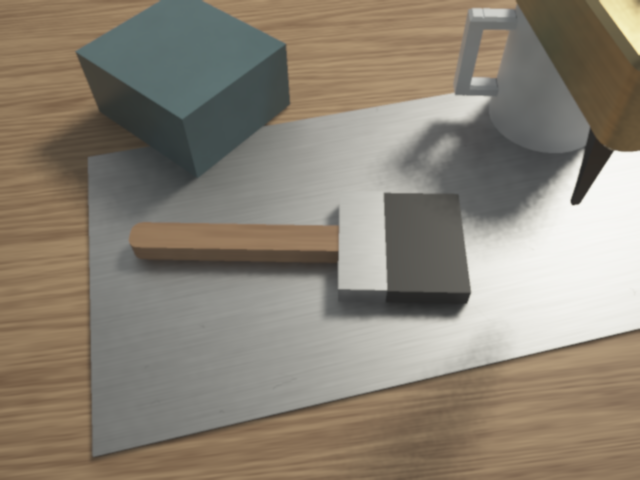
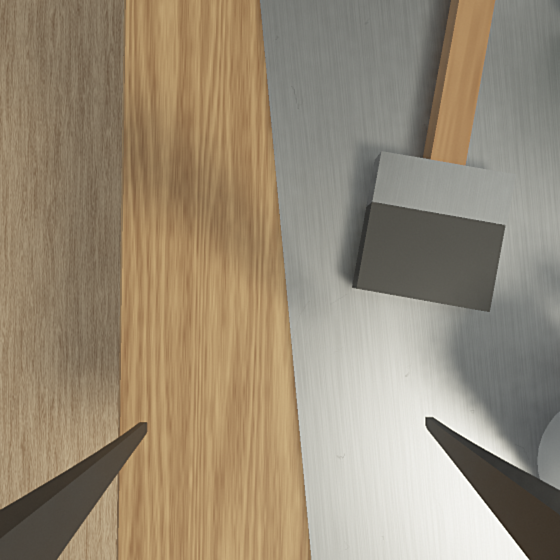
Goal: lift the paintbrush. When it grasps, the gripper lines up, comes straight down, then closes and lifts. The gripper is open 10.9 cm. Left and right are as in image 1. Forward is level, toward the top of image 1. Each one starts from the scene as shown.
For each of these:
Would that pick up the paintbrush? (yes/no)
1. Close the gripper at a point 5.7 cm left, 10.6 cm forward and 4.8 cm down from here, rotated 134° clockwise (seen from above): no
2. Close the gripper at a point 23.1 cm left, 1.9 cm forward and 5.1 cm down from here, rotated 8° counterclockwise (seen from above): no
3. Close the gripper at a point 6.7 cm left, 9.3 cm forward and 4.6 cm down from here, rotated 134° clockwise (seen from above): no
